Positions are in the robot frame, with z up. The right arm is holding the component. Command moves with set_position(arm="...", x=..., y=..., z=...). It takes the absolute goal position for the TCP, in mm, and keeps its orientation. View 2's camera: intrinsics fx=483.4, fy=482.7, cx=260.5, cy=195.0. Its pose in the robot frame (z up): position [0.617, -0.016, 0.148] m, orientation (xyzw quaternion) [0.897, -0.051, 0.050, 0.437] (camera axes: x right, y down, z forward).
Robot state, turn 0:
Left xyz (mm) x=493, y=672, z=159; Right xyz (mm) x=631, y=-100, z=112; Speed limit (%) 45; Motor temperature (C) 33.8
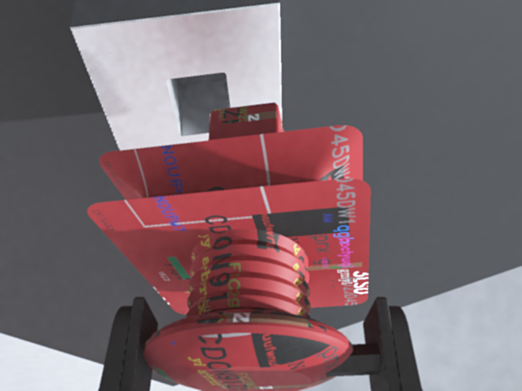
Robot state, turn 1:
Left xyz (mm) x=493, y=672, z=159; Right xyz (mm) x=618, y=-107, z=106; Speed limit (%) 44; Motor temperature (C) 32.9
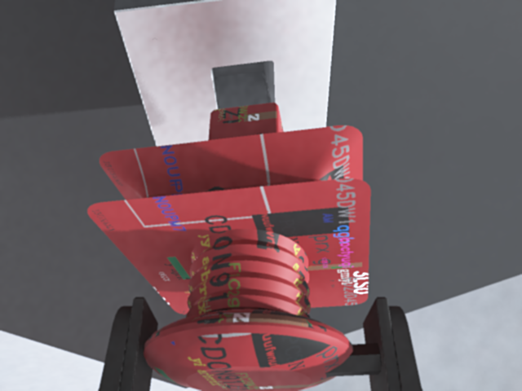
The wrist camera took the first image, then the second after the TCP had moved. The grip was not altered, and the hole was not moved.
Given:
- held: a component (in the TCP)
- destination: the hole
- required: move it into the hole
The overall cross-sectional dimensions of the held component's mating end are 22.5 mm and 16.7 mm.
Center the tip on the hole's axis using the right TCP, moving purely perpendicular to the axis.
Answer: set_position(arm="right", x=618, y=-109, z=106)
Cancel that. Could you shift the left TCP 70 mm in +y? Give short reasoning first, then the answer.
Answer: Now at x=493, y=672, z=159
Move by x=0, y=70, z=0
x: 493 + 0 = 493
y: 672 + 70 = 742
z: 159 + 0 = 159
Answer: set_position(arm="left", x=493, y=742, z=159)
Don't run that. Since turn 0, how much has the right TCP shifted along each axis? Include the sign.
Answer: x=-13, y=-7, z=-6
